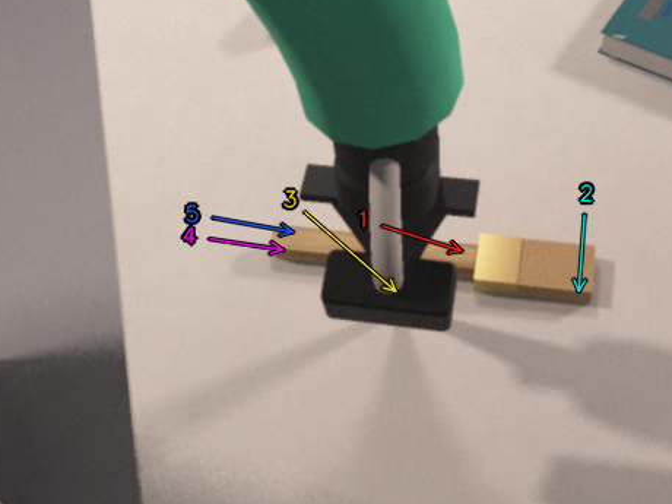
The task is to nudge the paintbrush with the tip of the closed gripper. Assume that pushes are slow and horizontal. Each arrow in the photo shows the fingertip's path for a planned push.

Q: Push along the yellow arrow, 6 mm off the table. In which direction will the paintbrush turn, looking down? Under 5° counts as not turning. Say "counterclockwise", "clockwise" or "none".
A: counterclockwise
